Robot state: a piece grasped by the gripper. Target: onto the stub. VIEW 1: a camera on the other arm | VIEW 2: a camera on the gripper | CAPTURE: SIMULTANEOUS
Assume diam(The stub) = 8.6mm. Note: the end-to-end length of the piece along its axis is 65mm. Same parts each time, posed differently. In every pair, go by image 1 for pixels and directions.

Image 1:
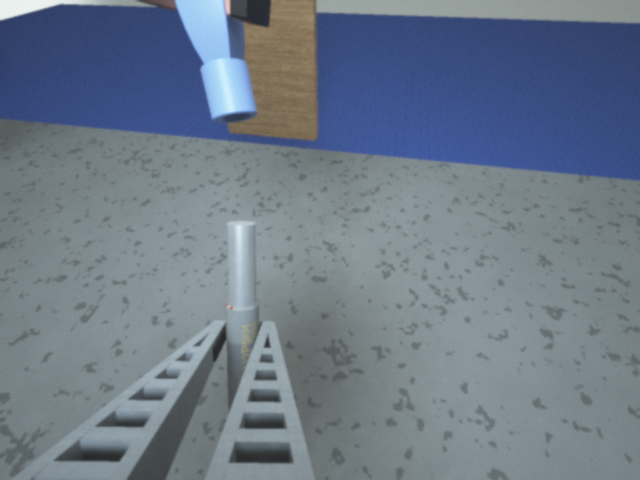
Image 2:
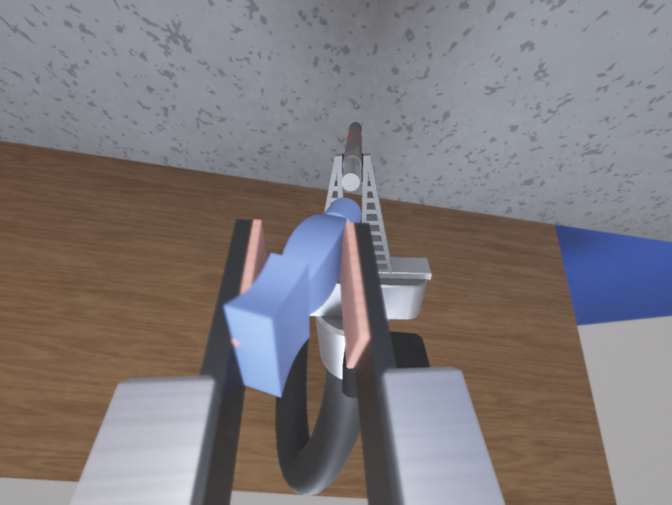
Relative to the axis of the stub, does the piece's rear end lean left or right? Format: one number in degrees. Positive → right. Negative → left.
-12
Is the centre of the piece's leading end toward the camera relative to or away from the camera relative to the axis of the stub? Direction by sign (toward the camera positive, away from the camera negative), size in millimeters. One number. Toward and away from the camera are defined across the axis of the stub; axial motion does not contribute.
0.5

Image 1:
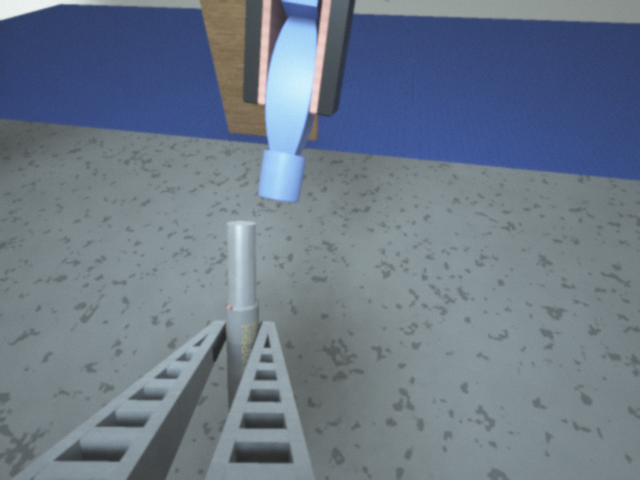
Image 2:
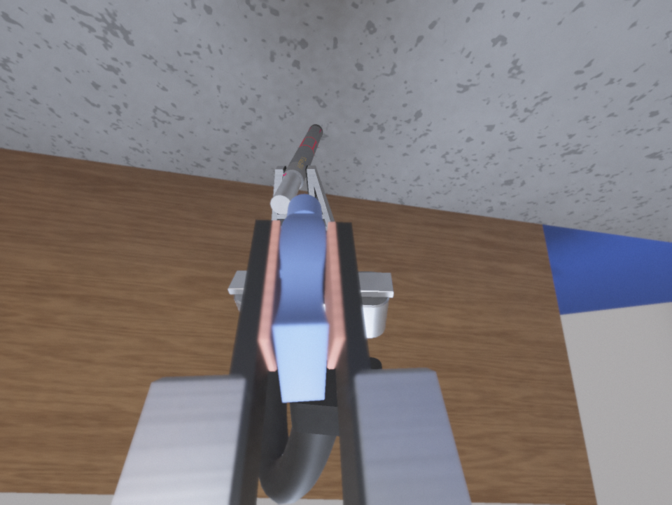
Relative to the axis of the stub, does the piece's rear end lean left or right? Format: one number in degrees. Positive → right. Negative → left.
8
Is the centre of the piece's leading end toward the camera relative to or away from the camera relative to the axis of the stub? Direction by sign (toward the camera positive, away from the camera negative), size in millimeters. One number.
-0.2

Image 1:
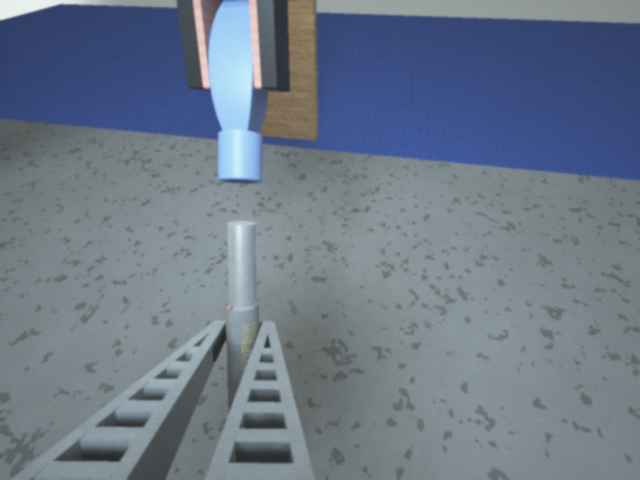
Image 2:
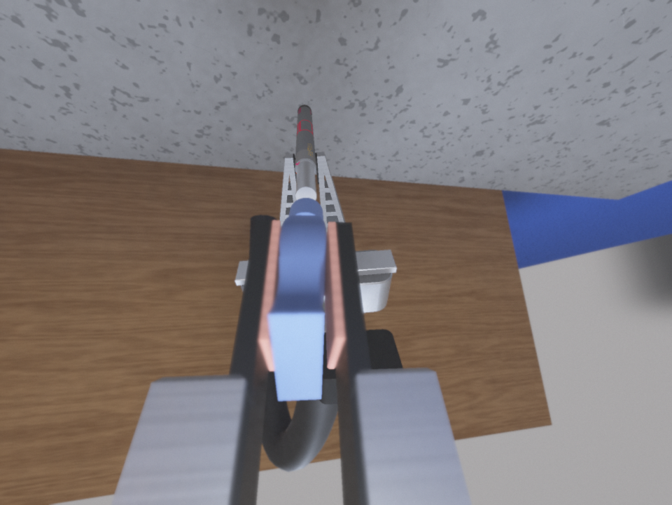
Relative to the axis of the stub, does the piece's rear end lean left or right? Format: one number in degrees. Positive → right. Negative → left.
1
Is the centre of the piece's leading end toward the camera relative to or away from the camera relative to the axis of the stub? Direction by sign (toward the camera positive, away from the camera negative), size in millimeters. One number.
0.0

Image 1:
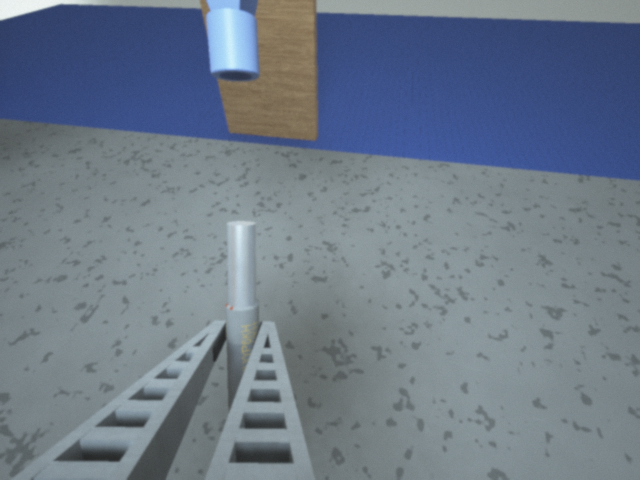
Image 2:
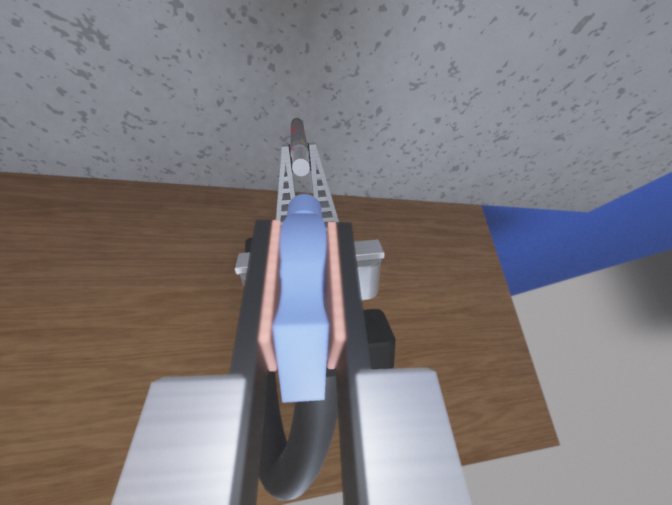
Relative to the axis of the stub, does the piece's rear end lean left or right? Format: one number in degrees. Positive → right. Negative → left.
-3
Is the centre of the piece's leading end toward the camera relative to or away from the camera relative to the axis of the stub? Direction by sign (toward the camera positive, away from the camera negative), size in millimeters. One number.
3.6

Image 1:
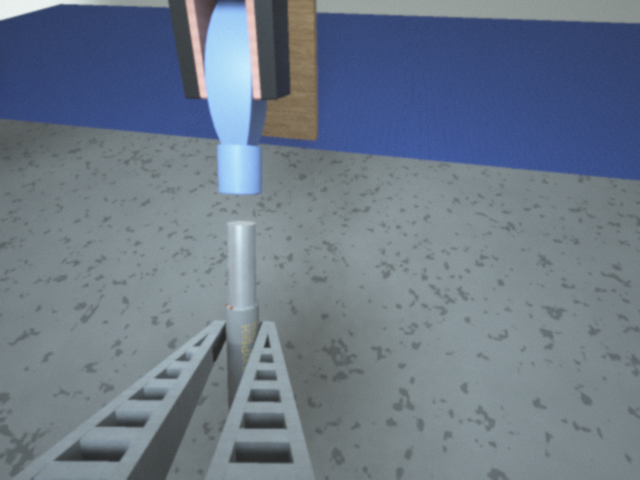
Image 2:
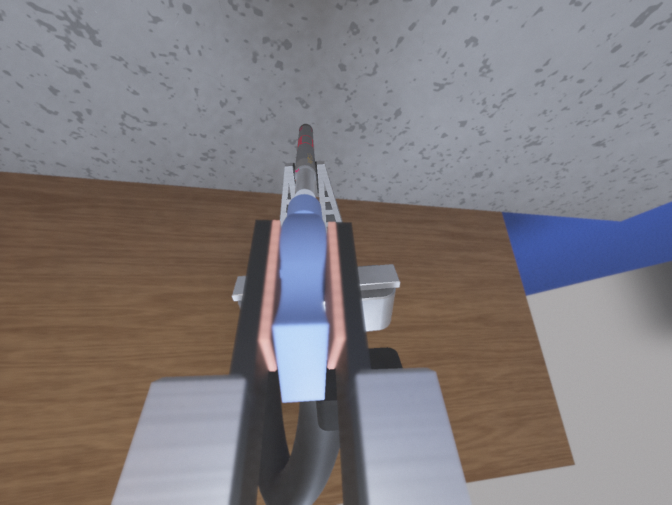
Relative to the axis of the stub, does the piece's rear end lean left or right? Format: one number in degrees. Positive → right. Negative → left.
0
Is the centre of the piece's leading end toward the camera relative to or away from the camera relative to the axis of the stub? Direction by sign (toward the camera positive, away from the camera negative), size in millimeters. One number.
0.0

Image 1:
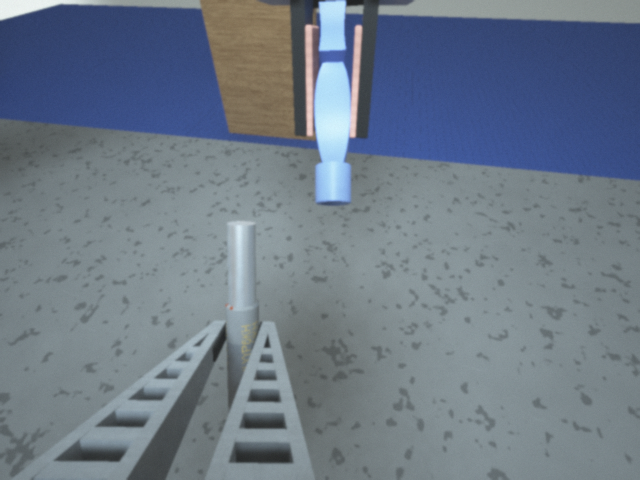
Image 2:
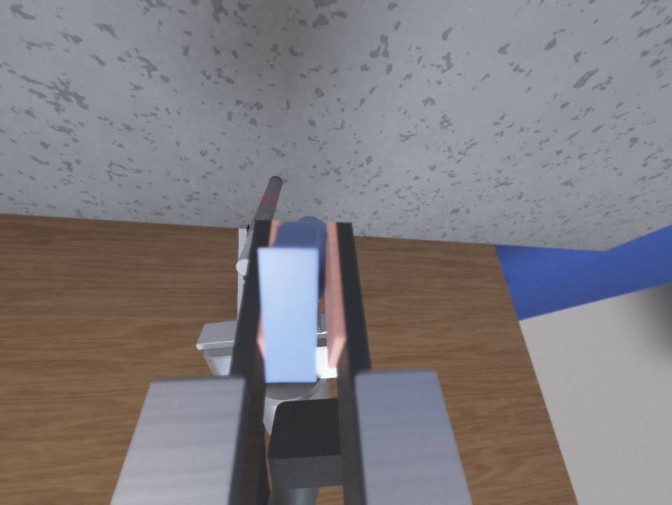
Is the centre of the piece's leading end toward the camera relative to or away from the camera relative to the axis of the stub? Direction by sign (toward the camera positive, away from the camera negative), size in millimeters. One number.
-15.6
